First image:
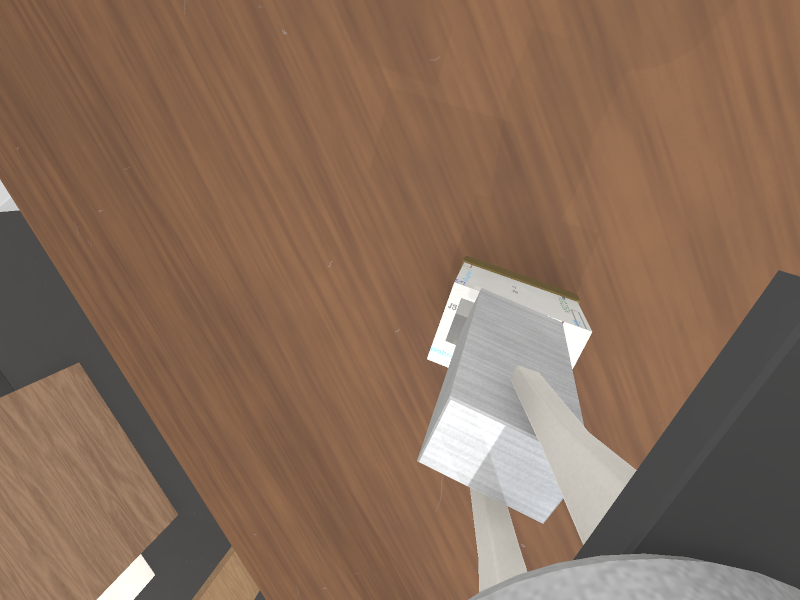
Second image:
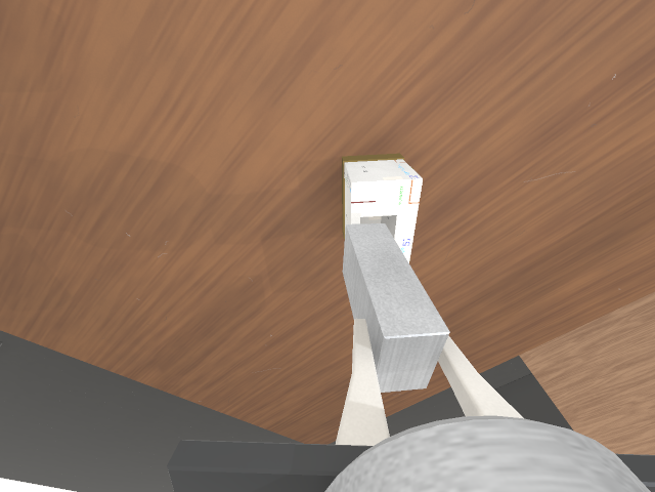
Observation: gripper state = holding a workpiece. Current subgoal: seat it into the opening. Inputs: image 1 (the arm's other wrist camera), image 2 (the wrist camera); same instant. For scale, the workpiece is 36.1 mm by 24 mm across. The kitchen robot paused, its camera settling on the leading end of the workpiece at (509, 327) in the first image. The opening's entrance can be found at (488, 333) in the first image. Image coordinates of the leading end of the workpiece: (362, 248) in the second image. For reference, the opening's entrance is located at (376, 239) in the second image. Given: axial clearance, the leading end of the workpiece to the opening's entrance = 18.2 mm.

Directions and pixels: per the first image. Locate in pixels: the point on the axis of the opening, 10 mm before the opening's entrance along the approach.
(487, 341)
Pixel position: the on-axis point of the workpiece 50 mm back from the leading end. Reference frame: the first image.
(503, 392)
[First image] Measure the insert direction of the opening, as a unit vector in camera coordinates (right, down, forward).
[0.26, -0.30, 0.92]
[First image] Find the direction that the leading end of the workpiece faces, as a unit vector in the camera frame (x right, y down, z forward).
[0.28, -0.36, 0.89]
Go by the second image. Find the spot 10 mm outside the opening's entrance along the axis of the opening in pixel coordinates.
(379, 247)
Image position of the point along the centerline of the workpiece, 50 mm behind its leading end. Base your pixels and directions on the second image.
(384, 305)
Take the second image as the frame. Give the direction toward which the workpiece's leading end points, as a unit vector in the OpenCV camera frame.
[-0.10, -0.55, 0.83]
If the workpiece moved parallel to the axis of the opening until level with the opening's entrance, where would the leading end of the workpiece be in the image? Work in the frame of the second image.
(358, 233)
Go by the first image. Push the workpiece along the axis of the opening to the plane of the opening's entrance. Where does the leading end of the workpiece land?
(509, 313)
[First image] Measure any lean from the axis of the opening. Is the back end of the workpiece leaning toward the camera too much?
No
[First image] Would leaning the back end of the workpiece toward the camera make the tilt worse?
No
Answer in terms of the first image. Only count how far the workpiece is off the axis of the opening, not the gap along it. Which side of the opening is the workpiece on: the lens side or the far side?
the lens side
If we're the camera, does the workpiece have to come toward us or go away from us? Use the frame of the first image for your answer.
away from us
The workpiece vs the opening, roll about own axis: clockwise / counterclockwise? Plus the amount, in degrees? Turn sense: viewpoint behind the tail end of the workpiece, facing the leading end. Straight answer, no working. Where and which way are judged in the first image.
clockwise, 4°
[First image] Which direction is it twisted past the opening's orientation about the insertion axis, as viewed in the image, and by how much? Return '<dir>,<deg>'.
clockwise,4
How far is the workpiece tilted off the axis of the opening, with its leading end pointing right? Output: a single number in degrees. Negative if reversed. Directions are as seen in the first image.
1
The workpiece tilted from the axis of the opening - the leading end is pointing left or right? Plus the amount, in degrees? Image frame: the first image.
right, 1°
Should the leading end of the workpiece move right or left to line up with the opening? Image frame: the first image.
left
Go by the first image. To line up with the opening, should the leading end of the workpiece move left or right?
left
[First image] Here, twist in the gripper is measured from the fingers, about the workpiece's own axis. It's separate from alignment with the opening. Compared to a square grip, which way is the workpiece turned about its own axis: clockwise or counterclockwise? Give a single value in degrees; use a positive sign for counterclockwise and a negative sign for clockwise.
-1
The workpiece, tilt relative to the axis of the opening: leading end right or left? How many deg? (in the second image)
left, 3°
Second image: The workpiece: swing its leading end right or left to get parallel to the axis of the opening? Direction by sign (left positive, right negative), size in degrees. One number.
-3
